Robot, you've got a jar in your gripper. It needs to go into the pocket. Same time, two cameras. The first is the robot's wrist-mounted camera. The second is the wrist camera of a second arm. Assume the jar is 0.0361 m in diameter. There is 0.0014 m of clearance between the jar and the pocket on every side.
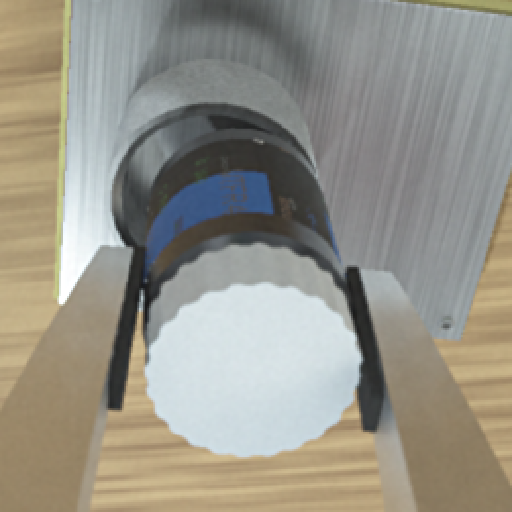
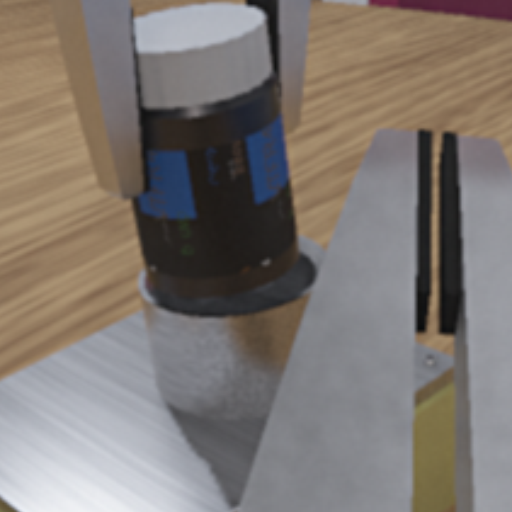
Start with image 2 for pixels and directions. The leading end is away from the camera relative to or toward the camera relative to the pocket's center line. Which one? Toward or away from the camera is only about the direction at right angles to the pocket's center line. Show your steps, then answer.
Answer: Image 2: leading end at [223, 266], pocket at [233, 270]
Image 1: leading end at [235, 206], pocket at [212, 205]
Let g be the gap along the axis, d the offset away from image 2's camera, and s the offset to the right in image 2
s ≈ -2.3 mm
In image 2 it looks 1.0 mm out along the axis: 0.9 g + 0.44 d = 1.0
In image 1 it looks 4.7 mm across the axis (right is positive): -0.7 d - 0.71 s = 4.7
Solving: g = 3.3 mm, d = -4.4 mm
=> toward
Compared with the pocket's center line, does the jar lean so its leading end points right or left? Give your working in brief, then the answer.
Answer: Leading end at [223, 266]
50 mm back along its center line: [190, 61]
If it were straight, that would be at [198, 59]
The difference has a component of 7.8 px left
At about 4.62 px/mm, that's 7.8 / 4.62 = 1.7 mm
Its rear end leans asin(1.7 / 50) = 2° that way, so its leading end points right
=> right
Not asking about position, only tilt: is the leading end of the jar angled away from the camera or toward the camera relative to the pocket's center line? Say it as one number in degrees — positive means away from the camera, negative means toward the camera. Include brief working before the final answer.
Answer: If it were straight, the jar would be seen about 64° from end-on
It's seen about 63° from end-on
Its rear end leans 64 - 63 = 1° toward the camera, so its leading end points away from the camera
=> 1
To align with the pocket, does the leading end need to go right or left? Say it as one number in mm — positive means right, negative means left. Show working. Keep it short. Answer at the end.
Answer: Leading end at [223, 266], pocket at [233, 270]
Gap along the axis ≈ 3.3 mm
Pushed straight in, it lands at [225, 279]
Its miss has a component of 9.6 px left
Scale that way ≈ 4.26 px/mm
Offset = 9.6 / 4.26 = 2.3 mm
=> 2.3
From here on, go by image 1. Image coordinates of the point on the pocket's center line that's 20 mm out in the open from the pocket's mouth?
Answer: [212, 251]
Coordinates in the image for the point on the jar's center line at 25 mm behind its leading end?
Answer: [242, 268]
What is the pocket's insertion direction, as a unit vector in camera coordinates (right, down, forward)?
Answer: [-0.03, -0.53, 0.85]
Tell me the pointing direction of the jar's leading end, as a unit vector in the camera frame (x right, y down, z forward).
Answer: [-0.06, -0.54, 0.84]
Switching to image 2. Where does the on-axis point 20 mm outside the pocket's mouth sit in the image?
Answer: [224, 192]
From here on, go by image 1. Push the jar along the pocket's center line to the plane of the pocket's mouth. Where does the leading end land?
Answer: [235, 199]
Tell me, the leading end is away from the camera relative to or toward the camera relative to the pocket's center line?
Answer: toward
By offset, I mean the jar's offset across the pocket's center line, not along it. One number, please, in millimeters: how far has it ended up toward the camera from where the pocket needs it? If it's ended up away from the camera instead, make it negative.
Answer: +1.4 mm
